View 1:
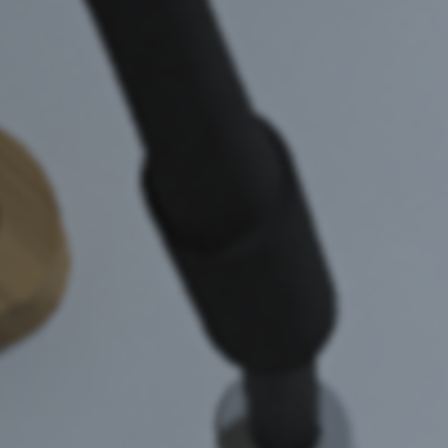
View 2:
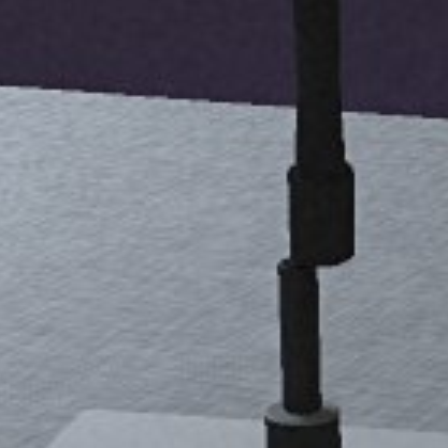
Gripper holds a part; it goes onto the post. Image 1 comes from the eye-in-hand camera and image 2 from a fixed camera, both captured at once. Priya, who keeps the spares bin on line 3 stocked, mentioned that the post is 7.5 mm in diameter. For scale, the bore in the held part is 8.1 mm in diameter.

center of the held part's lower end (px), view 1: (269, 308)
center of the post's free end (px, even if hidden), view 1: (269, 261)
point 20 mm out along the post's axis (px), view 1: (255, 107)
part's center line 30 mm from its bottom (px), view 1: (170, 58)
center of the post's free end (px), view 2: (297, 261)
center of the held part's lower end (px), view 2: (322, 254)
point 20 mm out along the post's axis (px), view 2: (294, 158)
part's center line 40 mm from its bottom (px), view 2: (317, 55)
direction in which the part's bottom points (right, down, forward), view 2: [0.12, 0.86, 0.50]
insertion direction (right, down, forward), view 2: [0.09, 0.93, 0.35]
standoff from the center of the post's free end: 1.1 mm
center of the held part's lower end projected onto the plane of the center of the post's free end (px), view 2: (322, 259)
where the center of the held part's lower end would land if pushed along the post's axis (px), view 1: (270, 315)

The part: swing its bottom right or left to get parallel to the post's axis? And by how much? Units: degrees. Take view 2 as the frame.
0°

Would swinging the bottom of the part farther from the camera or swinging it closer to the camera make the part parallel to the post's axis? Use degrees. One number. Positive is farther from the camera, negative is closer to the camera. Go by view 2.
-10
